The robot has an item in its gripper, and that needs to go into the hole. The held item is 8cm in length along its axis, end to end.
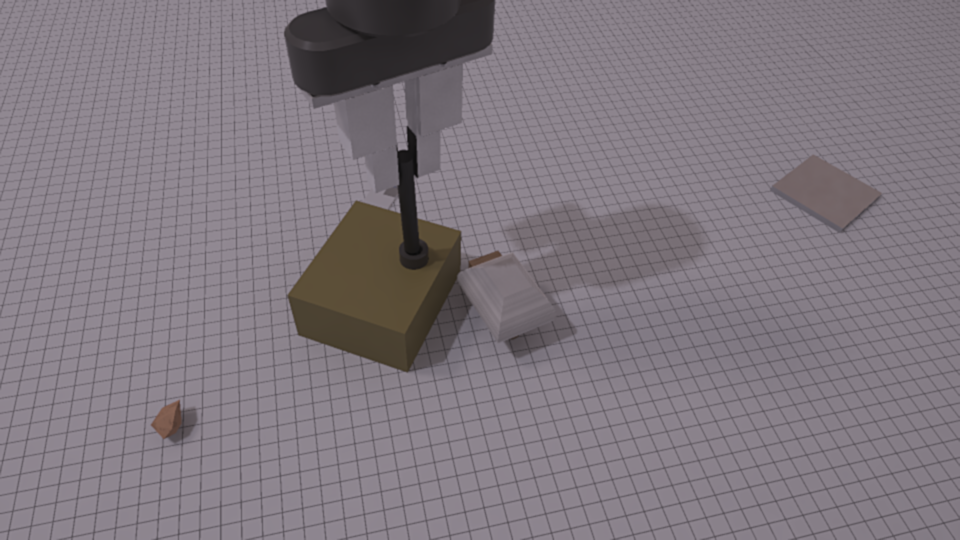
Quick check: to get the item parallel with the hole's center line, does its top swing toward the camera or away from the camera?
away

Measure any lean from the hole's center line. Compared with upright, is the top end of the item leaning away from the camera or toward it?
toward

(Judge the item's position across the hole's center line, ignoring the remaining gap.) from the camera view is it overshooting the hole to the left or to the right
to the left

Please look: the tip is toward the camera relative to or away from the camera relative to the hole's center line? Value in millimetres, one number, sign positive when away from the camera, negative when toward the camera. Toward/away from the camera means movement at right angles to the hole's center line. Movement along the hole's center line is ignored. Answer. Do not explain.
-1.3

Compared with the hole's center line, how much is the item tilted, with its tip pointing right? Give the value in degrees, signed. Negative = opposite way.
1

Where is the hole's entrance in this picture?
(413, 248)

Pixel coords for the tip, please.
(412, 247)

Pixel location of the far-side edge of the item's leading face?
(411, 240)

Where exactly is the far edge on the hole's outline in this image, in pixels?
(413, 242)

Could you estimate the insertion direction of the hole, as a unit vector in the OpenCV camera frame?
[-0.03, 0.66, 0.75]

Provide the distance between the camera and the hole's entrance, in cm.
43.4 cm

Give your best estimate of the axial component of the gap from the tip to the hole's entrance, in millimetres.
2.9 mm

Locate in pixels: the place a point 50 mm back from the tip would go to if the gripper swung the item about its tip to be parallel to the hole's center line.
(408, 185)

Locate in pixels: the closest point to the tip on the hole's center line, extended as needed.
(413, 245)

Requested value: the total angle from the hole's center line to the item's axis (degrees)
7°
